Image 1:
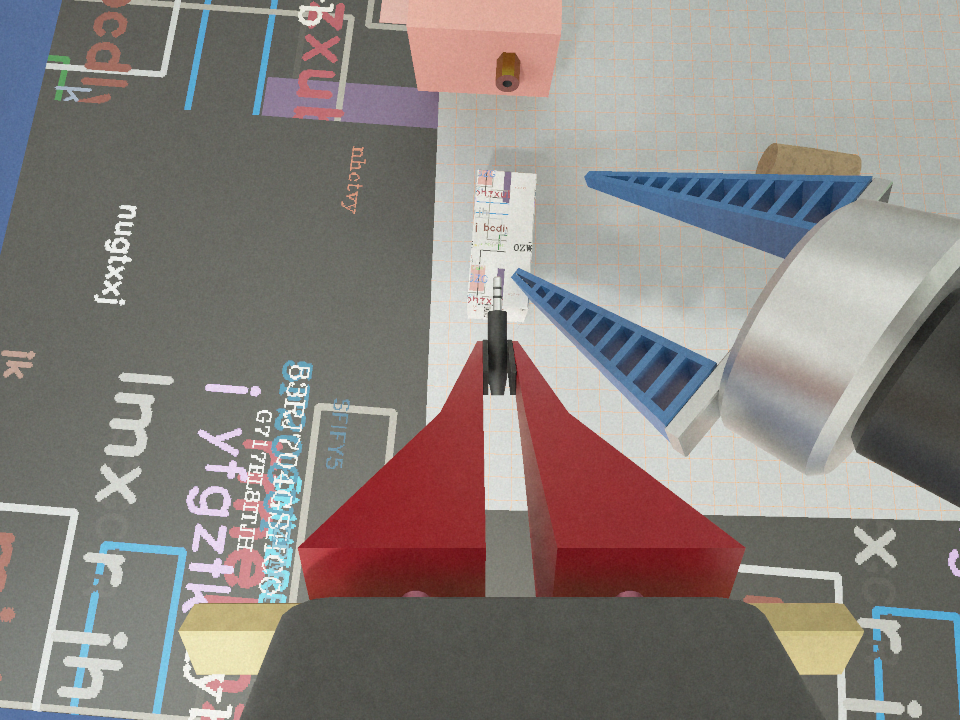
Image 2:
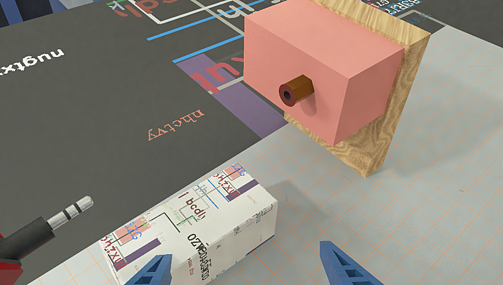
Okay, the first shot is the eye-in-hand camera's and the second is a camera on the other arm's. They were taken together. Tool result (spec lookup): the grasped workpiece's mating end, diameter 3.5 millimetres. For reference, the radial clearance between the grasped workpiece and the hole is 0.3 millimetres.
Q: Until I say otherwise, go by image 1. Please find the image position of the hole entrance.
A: x=507, y=83

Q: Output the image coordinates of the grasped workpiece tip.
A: x=497, y=277

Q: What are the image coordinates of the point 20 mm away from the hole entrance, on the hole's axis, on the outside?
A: x=505, y=127

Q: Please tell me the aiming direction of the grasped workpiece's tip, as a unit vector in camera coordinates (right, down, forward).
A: [0.00, -1.00, 0.09]

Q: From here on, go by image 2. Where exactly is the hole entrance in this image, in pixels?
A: x=287, y=95

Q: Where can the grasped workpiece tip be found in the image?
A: x=91, y=199

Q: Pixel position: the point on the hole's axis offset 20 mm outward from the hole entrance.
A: x=249, y=115

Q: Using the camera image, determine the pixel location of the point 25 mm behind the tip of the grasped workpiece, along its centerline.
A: x=11, y=249

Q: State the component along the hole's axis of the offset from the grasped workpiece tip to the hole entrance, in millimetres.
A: 84.8 mm

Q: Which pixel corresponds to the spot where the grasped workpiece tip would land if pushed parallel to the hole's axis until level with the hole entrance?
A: x=287, y=95

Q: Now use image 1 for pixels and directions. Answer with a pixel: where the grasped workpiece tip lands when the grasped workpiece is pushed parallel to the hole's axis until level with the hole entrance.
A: x=507, y=83

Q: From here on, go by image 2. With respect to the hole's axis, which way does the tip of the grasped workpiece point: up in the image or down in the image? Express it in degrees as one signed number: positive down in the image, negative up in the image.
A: -5

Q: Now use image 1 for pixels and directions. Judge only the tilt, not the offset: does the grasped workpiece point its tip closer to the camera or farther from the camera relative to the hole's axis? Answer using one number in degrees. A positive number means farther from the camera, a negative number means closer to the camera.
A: -4

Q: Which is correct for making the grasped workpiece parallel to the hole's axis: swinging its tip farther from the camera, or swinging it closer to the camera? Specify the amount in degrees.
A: Farther, 4°
